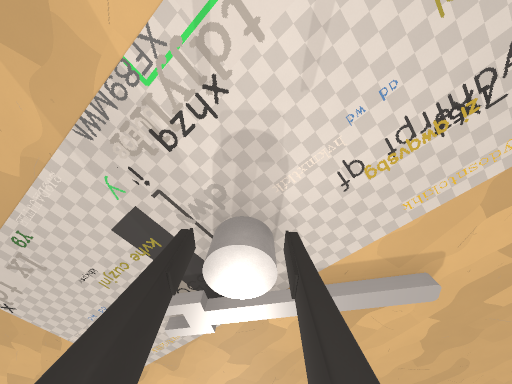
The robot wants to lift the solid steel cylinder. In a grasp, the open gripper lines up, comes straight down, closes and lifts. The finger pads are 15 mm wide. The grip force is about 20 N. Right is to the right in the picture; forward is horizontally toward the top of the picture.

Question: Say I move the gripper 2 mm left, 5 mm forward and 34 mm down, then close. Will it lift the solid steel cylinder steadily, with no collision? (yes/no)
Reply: no

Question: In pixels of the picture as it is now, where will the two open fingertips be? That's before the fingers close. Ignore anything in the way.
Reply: [205, 204] and [276, 206]
